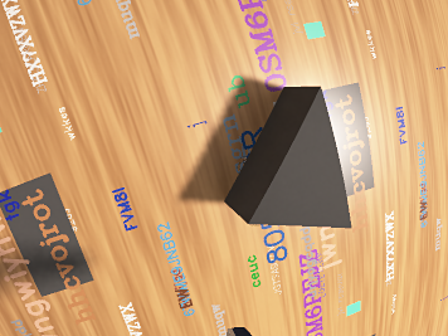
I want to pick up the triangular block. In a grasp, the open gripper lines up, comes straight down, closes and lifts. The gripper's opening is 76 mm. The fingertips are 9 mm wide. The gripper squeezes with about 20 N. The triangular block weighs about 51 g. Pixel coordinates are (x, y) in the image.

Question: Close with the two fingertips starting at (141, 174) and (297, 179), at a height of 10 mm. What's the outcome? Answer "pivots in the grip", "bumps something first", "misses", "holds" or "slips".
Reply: bumps something first
